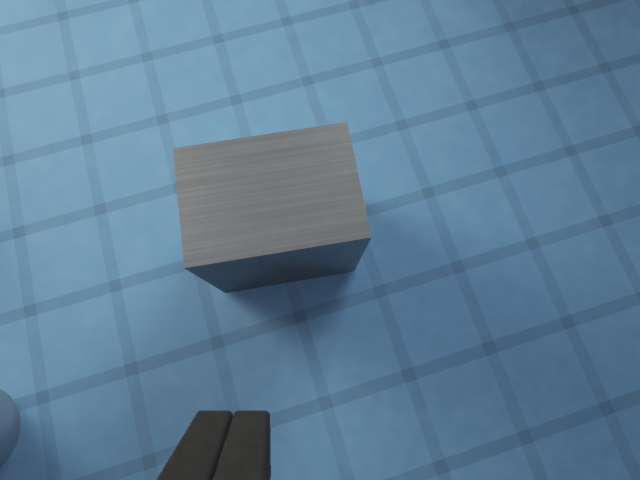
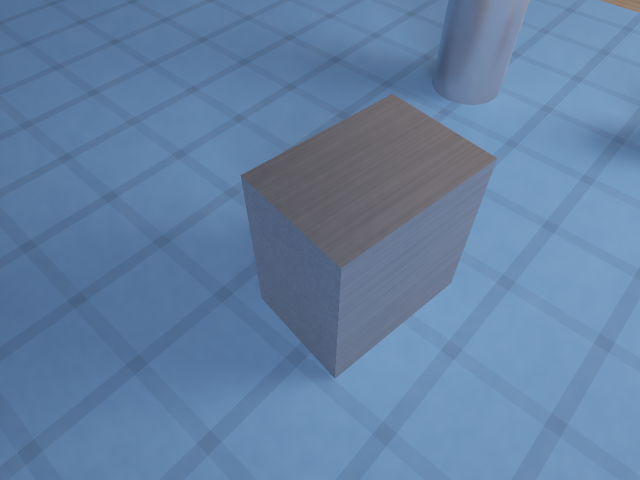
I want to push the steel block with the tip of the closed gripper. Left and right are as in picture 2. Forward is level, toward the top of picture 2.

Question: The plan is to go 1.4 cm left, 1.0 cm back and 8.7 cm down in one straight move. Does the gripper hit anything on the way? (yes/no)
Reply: no
